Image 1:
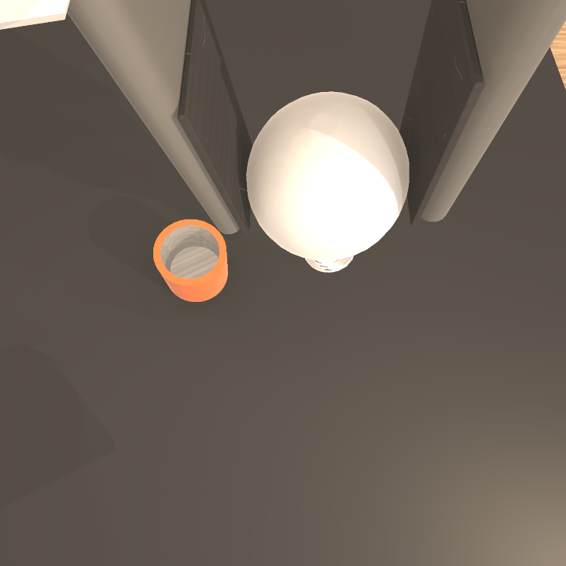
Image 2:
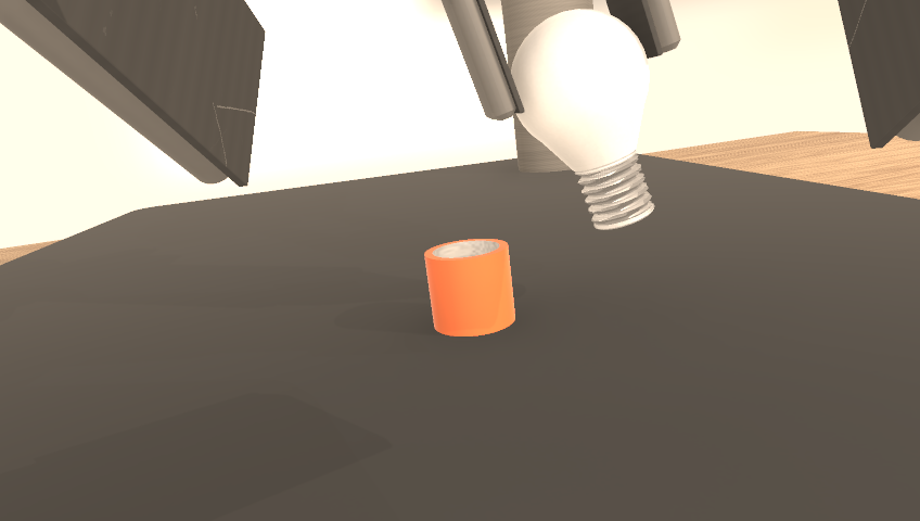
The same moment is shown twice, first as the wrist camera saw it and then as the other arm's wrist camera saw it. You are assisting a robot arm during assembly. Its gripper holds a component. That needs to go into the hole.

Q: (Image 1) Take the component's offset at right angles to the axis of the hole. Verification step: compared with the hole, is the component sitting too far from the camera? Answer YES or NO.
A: YES
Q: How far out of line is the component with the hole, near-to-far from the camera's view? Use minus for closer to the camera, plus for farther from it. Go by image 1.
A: +6.8 mm
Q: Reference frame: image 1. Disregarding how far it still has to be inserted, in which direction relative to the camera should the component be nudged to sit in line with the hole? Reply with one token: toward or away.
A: toward
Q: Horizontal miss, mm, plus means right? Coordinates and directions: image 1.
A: 35.1 mm
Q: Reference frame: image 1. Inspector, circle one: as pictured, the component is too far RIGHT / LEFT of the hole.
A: Right
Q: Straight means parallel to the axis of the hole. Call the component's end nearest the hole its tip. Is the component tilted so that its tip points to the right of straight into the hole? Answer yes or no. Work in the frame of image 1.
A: yes
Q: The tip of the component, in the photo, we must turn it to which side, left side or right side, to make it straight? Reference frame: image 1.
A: left
